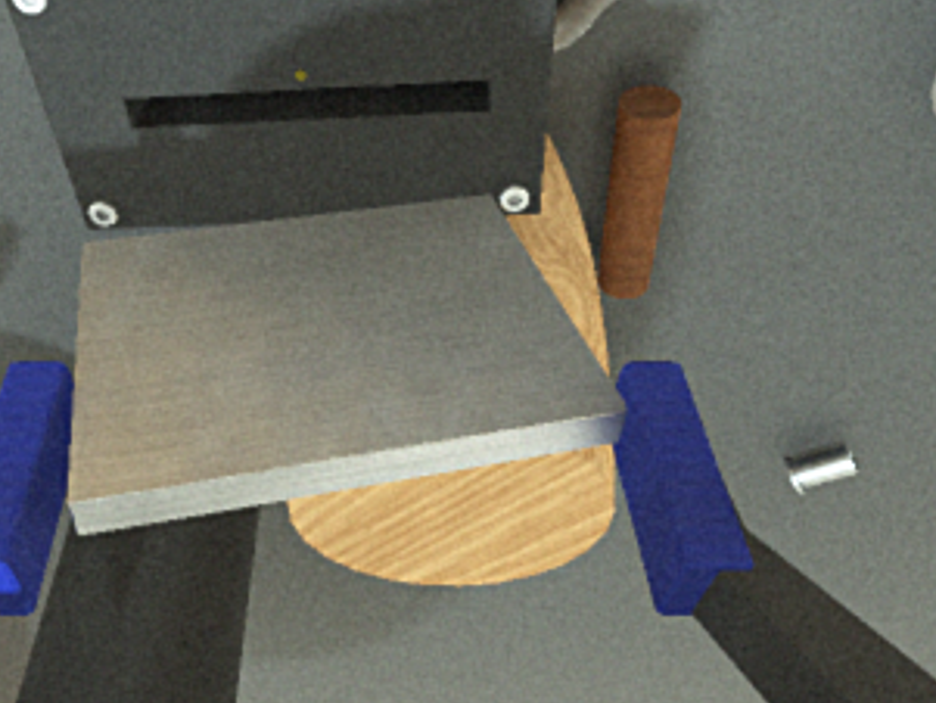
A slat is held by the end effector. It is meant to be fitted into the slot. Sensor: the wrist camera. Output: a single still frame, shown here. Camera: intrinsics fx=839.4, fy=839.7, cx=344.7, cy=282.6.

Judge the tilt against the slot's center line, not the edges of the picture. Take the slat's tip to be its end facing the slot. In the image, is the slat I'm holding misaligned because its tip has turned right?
No
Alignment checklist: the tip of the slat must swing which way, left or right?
right
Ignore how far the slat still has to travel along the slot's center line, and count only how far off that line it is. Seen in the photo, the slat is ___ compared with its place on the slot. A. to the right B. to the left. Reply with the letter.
A
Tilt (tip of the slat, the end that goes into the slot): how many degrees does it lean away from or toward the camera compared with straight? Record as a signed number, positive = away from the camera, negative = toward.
6°
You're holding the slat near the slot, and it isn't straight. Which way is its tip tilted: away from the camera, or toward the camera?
away
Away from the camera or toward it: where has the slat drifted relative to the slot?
Away from it
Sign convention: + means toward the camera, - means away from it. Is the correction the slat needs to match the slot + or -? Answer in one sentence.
The correction is +.
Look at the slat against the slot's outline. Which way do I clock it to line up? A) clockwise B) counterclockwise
B
